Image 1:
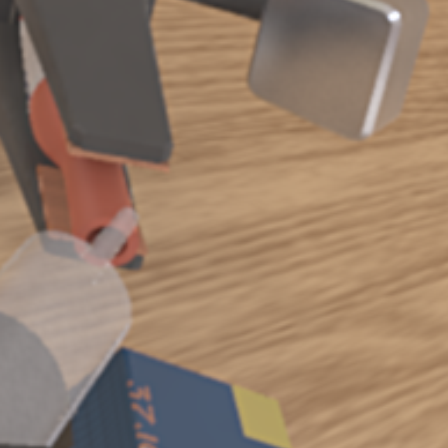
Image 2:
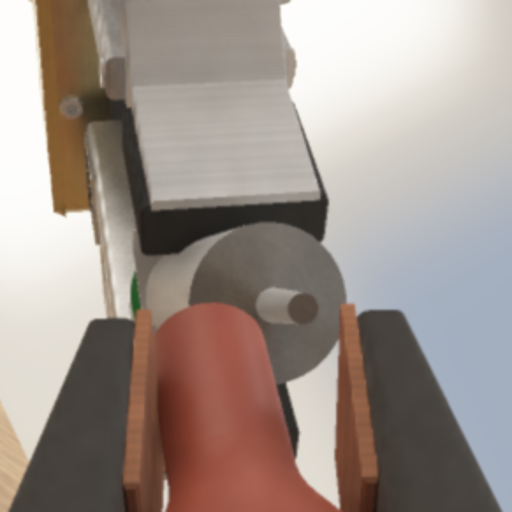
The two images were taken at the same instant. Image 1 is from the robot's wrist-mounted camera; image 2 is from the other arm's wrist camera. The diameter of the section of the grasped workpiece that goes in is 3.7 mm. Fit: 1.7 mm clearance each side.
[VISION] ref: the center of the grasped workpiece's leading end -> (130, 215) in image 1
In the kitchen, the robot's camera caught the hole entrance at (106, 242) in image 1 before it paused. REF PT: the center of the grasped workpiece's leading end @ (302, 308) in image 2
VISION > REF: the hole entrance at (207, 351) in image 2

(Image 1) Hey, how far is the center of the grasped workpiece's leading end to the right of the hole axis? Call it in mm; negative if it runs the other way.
4.6
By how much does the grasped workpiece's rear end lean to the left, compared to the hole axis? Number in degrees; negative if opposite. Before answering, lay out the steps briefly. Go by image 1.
Tip at (130, 215)
30 mm back along its center line: (37, 332)
If it were straight, that would be at (169, 382)
The difference has a component of 120.4 px to the left
At about 7.75 px/mm, that's 120.4 / 7.75 = 15.5 mm
Its rear end leans asin(15.5 / 30) = 31° that way, so its tip points to the right
Final answer: 31
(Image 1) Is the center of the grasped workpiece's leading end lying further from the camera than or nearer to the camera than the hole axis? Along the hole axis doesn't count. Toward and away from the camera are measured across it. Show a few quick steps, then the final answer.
Image 1: tip at (130, 215), hole at (106, 242)
Image 2: tip at (302, 308), hole at (207, 351)
Let g be the gap along the axis, d the offset away from image 1's camera, and s the offset to the right in image 1
s ≈ 4.6 mm
In image 1 it looks -3.6 mm out along the axis: 0.69 g + 0.72 d - 0.01 s = -3.6
In image 2 it looks 9.6 mm across the axis (right is positive): -0.87 d + 0.49 s = 9.6
Solving: g = 3.7 mm, d = -8.4 mm
Final answer: Nearer
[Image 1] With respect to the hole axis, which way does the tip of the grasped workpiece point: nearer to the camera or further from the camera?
Further
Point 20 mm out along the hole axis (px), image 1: (126, 344)
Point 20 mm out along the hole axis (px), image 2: (184, 235)
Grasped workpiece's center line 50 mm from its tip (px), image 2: (231, 300)
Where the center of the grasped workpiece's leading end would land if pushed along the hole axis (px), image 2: (310, 331)
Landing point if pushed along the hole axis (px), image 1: (126, 199)
